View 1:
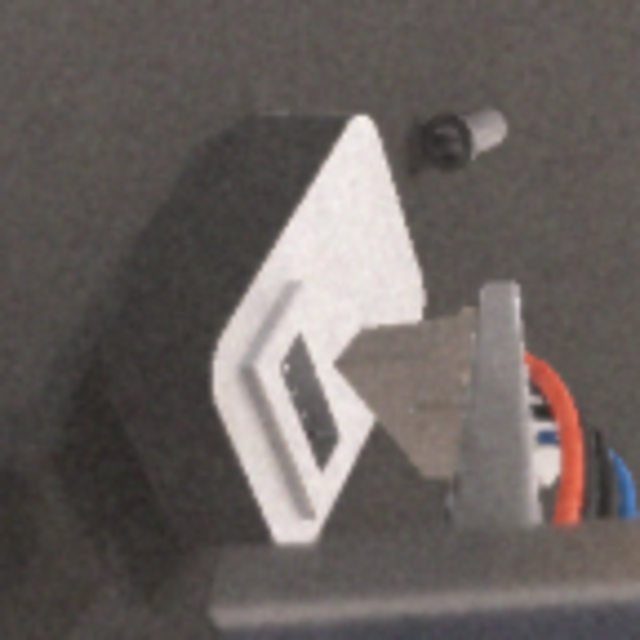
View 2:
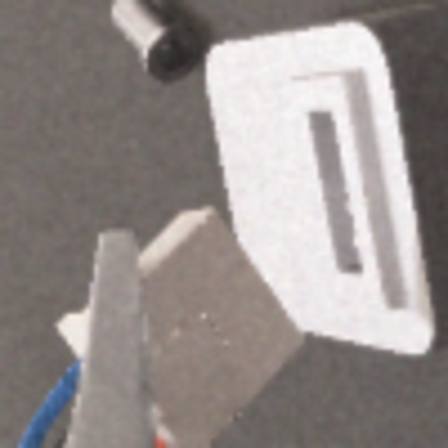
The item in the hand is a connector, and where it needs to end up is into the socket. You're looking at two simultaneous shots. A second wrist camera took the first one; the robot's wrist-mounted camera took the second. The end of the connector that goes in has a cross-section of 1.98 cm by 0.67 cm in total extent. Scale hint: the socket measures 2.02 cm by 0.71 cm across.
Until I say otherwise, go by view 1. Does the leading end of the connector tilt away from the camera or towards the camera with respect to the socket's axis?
Away
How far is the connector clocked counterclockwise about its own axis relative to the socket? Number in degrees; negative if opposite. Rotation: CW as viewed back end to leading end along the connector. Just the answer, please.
0
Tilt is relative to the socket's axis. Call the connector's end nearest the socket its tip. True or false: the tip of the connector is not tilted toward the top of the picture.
True
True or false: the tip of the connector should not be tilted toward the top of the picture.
False
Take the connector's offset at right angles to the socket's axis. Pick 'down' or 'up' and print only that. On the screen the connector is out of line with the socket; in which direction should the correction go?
down
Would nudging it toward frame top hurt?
Yes
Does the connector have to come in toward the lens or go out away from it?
out
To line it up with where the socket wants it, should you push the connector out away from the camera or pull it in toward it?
Push out
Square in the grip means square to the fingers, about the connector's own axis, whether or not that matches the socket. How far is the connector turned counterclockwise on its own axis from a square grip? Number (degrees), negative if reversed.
22
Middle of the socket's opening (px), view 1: (310, 403)
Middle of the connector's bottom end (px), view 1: (394, 403)
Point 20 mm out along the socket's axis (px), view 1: (454, 420)
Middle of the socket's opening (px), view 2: (334, 192)
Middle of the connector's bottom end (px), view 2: (245, 275)
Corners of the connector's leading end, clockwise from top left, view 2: (182, 211), (216, 206), (308, 340), (273, 341)
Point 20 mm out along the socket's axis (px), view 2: (182, 230)
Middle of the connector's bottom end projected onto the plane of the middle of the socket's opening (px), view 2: (360, 246)
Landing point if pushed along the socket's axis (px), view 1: (284, 391)
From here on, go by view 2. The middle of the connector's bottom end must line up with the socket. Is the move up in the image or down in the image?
Up
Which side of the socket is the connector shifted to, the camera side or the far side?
The camera side, 3 mm.
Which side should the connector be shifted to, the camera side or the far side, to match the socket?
The far side, 3 mm.
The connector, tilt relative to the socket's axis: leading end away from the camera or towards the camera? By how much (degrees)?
Away, 12 degrees
